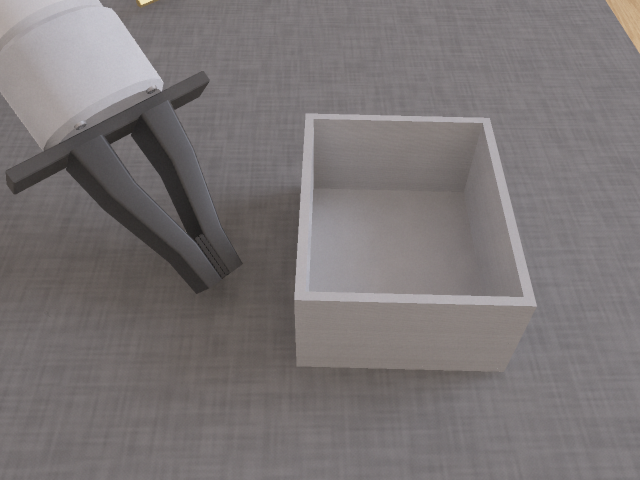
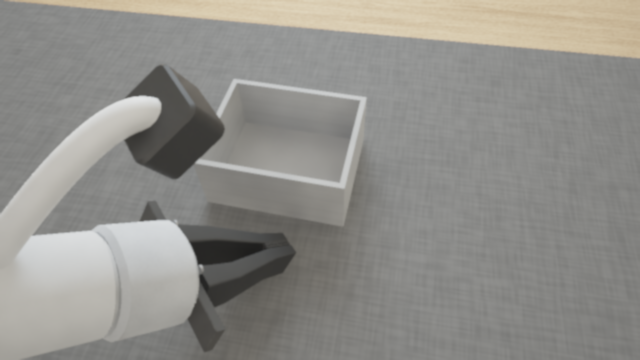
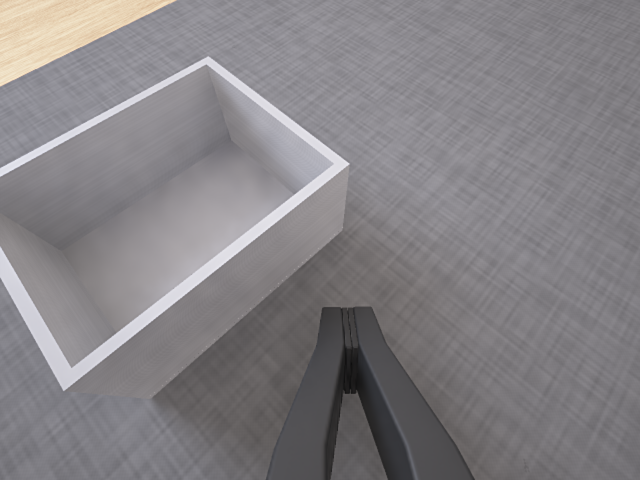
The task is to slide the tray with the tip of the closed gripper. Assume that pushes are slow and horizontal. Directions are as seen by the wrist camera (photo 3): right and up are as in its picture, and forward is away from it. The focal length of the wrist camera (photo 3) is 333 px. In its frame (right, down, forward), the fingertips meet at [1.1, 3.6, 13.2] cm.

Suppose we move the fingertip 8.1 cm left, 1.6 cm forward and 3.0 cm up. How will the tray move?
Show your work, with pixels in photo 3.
The push goes from [346, 329] to [162, 252].
In photo 3, it goes mostly left.
The center of mass is at [186, 221]. Projected to the push's height, it's at [192, 230].
The push's line passes below the center of mass.
Pushing left, below the center of mass, turns it clockwise.
Answer: It slides, and turns clockwise by about 25° (seen from above).

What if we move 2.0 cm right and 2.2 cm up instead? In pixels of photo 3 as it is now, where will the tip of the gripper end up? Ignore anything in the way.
[396, 274]
